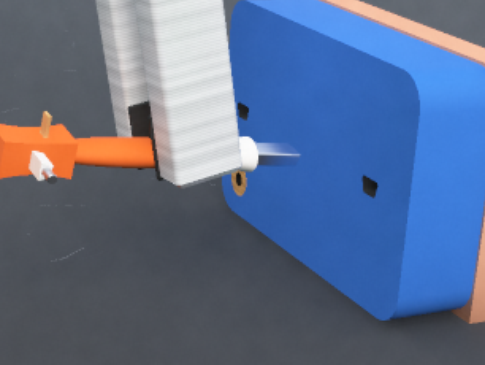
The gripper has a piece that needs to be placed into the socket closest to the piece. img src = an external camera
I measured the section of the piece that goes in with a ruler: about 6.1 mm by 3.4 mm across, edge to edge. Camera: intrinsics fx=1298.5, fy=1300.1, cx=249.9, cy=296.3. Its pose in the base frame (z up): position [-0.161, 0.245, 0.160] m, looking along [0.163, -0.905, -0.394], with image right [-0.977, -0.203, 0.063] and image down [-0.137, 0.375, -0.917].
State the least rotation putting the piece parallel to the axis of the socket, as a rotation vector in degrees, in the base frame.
[-4, 5, -4]
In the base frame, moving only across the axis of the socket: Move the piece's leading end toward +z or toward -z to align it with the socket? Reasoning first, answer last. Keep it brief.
Move toward the bottom of the picture ≈ 9.0 mm, along [-0.21, 0.27, -0.94]
Move further from the camera ≈ 4.7 mm, along [0.58, -0.74, -0.35]
z: 9.0 × -0.94 + 4.7 × -0.35 = -10.1 mm
Final answer: -z
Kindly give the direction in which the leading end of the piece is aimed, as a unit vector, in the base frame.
[-0.74, -0.67, -0.11]
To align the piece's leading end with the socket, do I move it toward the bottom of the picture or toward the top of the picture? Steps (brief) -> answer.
Leading end at (292, 155), socket at (369, 187)
Gap along the axis ≈ 22.3 mm
Pushed straight in, it lands at (376, 147)
Its miss has a component of 38.5 px toward the top of the picture
Scale that way ≈ 4.26 px/mm
Offset = 38.5 / 4.26 = 9.0 mm
Final answer: down
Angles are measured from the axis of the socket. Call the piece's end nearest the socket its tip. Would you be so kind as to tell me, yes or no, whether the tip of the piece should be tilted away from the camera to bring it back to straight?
No
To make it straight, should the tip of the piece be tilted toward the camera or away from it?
The tip should be tilted 6° toward the camera.
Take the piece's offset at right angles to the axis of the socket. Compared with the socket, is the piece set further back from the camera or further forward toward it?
Further forward
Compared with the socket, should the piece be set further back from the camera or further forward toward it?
Further back
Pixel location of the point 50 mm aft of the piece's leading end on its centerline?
(91, 151)
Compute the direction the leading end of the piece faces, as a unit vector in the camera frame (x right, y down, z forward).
[0.85, -0.04, 0.53]
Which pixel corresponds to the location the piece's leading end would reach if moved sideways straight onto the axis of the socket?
(286, 195)
